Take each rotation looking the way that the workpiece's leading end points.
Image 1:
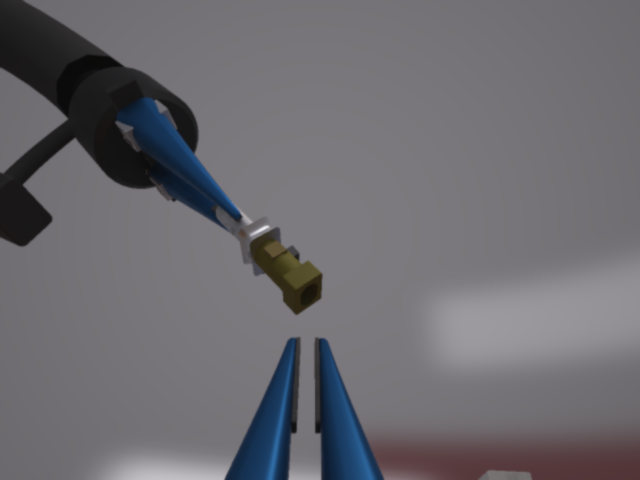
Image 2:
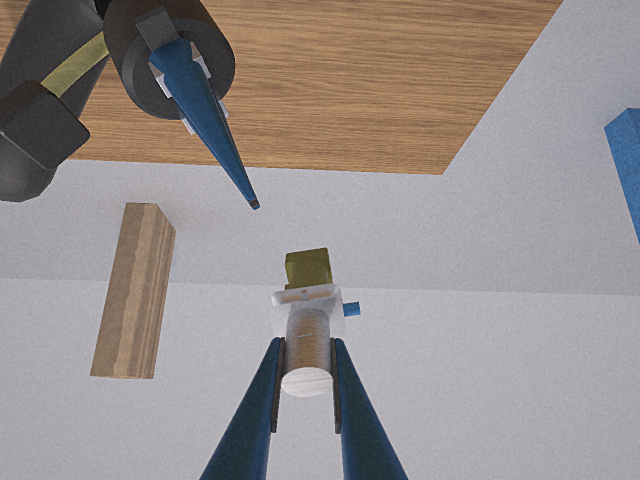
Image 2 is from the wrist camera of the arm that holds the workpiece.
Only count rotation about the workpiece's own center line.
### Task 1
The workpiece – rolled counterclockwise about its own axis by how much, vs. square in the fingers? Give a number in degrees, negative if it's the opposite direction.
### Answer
11
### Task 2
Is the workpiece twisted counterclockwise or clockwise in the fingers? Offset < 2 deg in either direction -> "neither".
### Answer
Counterclockwise
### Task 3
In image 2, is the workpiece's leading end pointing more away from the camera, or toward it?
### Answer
Away
